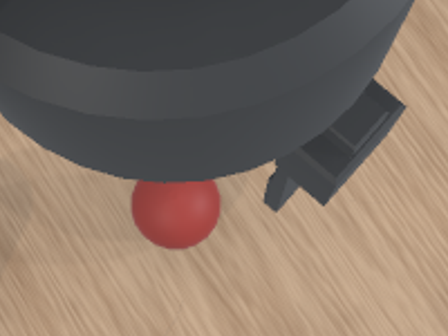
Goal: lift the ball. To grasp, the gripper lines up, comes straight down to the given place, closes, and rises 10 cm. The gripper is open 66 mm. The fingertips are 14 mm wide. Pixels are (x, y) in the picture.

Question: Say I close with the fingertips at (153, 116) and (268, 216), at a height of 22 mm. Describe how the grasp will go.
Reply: A finger catches its edge, and pushes it aside.
